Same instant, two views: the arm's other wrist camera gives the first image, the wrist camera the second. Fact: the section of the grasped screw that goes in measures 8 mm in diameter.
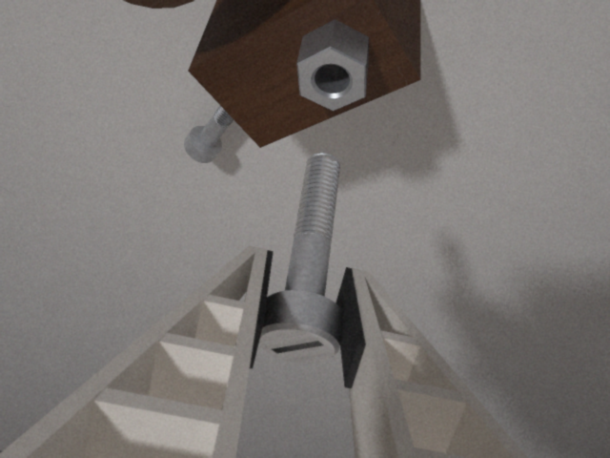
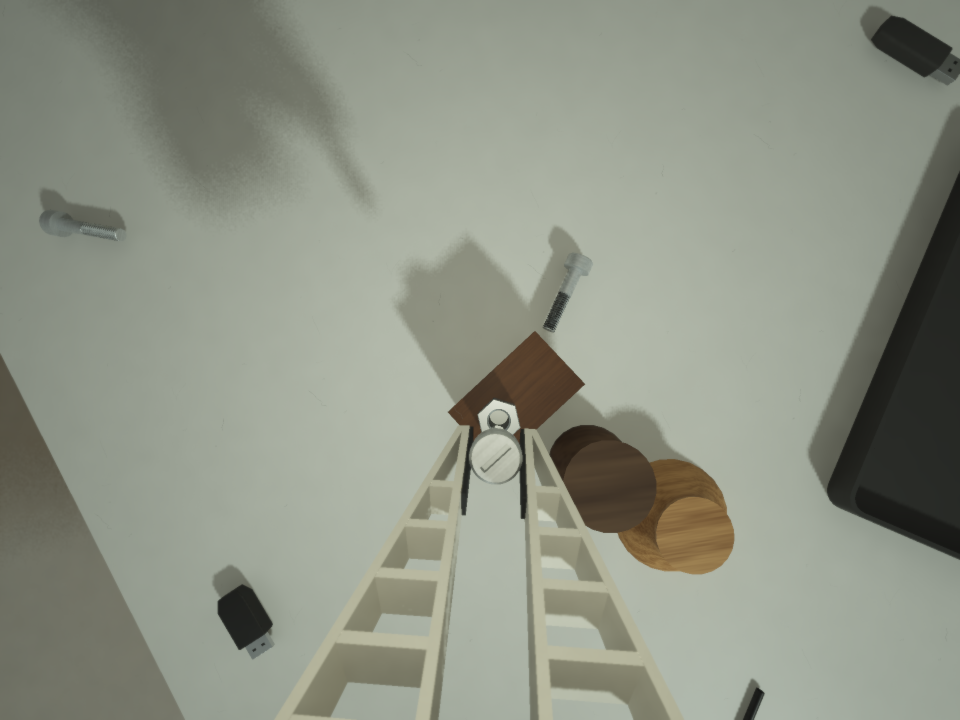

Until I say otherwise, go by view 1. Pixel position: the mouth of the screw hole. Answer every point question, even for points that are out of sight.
[331, 81]

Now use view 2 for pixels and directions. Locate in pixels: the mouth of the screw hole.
[498, 420]

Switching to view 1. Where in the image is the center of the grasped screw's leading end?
[323, 164]

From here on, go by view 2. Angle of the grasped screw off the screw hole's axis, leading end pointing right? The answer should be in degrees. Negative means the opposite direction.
0

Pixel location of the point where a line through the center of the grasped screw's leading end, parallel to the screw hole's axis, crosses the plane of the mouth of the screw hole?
[497, 425]

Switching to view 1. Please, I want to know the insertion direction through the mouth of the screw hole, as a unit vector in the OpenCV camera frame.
[0.13, -0.79, 0.60]

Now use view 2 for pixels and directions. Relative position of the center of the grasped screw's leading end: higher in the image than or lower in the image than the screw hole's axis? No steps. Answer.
lower

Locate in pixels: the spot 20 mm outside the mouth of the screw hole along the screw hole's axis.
[498, 426]

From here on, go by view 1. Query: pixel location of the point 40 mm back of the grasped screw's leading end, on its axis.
[300, 320]

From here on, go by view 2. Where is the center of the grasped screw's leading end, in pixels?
[496, 435]

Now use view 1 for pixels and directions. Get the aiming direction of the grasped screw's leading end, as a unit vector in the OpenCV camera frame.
[0.13, -0.79, 0.60]

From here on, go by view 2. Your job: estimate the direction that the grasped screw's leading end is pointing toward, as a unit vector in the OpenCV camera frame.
[0.05, 0.03, 1.00]

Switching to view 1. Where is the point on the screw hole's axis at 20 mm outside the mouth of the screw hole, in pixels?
[323, 133]

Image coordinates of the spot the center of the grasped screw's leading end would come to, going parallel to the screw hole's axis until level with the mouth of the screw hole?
[336, 75]

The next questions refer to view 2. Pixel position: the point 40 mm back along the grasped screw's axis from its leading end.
[495, 454]

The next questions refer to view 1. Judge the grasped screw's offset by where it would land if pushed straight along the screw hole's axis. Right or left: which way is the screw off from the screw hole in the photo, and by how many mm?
Right, 1 mm

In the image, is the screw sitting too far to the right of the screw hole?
Yes
